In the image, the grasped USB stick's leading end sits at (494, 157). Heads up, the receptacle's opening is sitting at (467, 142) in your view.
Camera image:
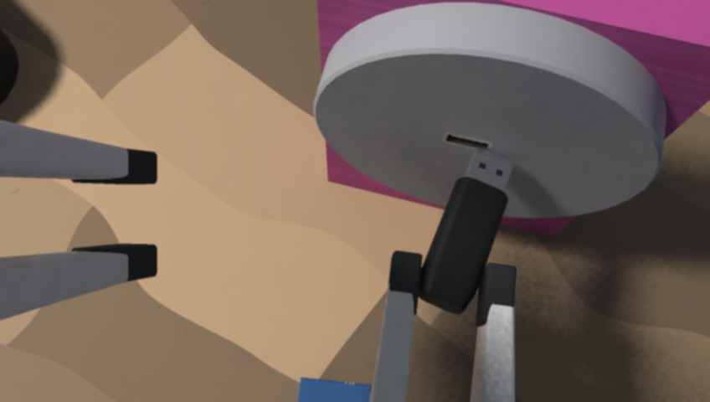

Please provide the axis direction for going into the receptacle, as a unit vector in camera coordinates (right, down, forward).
[0.25, -0.91, 0.33]
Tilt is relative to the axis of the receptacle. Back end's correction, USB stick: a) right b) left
a
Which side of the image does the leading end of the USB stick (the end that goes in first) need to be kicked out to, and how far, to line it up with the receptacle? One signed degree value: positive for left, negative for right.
8°
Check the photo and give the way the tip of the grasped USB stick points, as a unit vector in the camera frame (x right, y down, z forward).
[0.39, -0.83, 0.41]
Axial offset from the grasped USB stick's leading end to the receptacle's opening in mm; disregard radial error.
1.2 mm
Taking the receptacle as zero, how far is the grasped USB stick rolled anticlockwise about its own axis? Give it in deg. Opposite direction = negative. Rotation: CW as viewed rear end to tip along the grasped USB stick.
-3
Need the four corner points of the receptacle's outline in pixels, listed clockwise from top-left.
(448, 134), (489, 143), (485, 150), (445, 140)
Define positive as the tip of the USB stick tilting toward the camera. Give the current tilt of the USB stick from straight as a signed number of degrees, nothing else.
-7
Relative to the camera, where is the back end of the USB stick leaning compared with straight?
Toward the camera
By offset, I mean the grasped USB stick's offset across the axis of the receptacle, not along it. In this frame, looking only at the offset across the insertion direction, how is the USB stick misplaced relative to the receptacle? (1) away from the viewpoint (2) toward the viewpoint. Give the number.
1
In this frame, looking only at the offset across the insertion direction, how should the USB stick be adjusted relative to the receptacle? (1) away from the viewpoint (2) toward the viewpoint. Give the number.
2
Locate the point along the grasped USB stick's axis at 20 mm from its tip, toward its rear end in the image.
(473, 213)
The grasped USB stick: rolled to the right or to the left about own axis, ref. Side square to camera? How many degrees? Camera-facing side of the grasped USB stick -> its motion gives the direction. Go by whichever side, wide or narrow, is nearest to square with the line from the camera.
Right, 7 deg
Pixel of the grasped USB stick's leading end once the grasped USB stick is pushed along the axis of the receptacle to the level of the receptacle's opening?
(495, 153)
